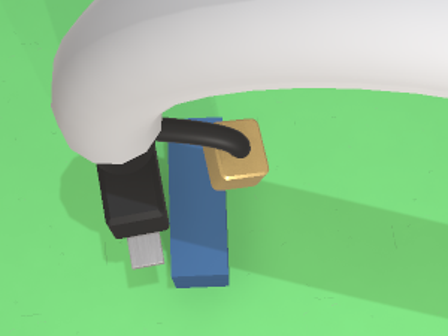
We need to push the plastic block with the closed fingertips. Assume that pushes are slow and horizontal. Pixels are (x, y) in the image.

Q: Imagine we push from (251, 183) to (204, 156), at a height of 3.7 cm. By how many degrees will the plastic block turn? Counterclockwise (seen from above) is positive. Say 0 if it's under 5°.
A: 18
